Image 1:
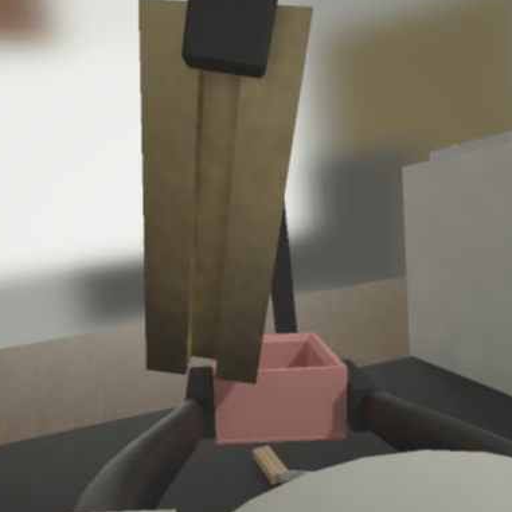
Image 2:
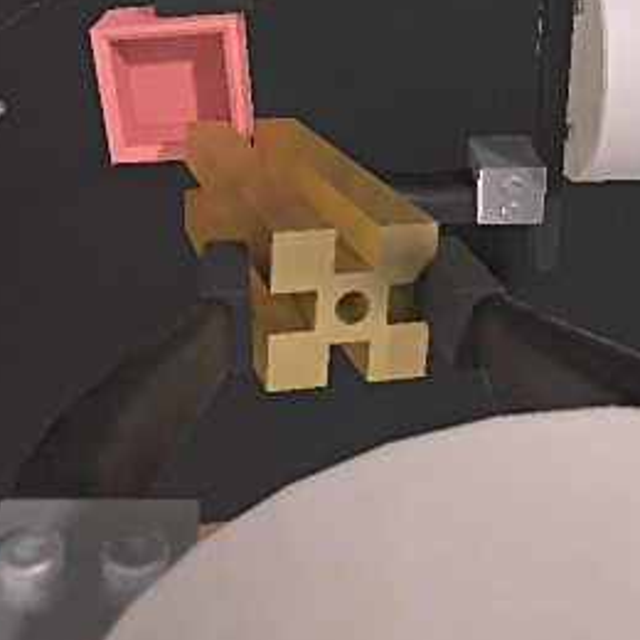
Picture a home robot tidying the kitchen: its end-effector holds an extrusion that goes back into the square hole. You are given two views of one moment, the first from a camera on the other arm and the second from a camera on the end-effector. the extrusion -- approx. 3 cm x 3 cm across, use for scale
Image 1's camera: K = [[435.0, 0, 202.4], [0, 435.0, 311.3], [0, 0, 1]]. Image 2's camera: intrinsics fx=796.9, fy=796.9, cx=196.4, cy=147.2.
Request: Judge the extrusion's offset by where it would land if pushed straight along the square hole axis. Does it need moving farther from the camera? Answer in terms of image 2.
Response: No.
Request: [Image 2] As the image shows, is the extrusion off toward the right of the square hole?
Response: Yes
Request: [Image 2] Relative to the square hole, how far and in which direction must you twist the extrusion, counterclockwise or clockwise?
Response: Twist it 7.4° counterclockwise.
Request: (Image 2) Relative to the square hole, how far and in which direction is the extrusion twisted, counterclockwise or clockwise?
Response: It's twisted 7.4° clockwise.
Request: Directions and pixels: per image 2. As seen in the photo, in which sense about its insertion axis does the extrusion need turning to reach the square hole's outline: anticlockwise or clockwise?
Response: anticlockwise
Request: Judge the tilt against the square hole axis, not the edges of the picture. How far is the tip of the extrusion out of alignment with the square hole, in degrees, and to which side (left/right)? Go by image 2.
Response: 15.3 degrees, left
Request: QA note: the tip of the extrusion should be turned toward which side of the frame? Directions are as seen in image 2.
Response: Right
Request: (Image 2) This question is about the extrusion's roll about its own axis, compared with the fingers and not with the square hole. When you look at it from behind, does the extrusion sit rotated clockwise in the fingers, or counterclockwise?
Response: clockwise
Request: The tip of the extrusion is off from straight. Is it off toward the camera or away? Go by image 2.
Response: away
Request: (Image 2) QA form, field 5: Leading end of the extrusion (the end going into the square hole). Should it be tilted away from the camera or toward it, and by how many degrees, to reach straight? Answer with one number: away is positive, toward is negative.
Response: -13.4°
